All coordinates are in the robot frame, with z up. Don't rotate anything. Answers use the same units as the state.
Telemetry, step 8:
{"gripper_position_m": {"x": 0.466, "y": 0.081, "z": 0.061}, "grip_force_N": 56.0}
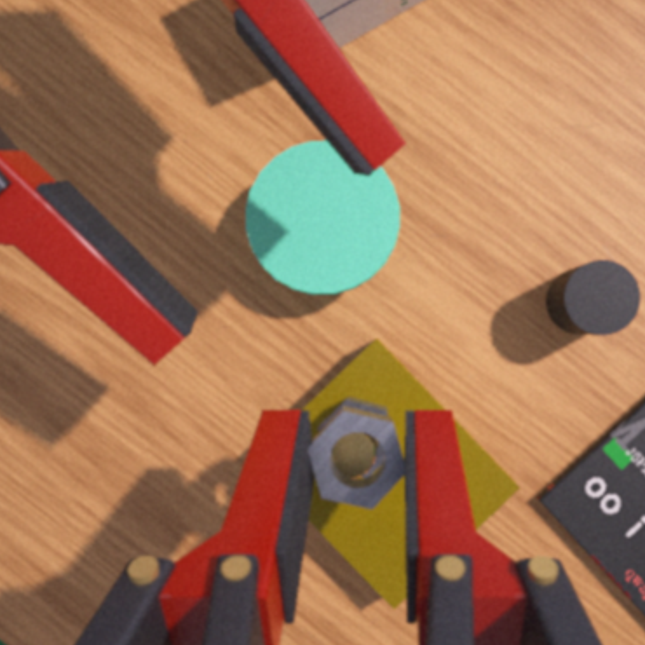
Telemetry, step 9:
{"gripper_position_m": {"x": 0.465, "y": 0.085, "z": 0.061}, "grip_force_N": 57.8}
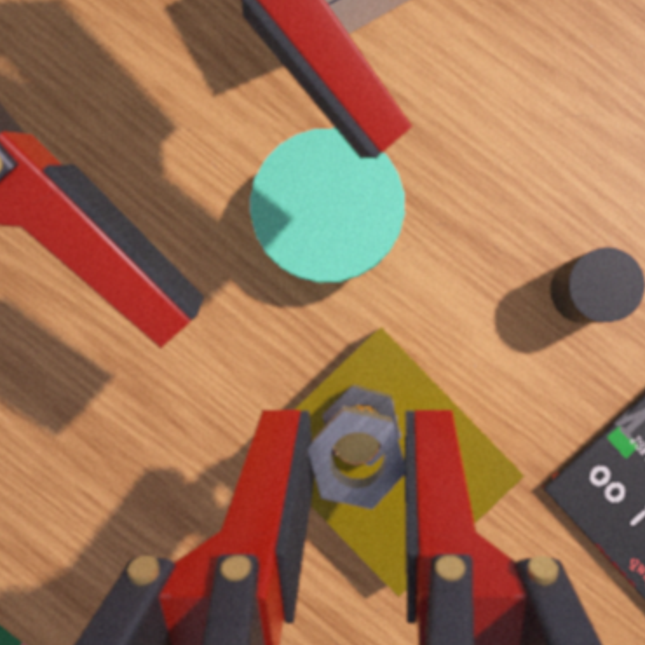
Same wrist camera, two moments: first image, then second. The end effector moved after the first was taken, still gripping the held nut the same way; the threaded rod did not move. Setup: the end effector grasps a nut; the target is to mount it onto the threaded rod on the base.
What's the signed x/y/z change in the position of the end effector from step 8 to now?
{"x": -0.001, "y": 0.004, "z": 0.000}

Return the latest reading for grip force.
57.8 N
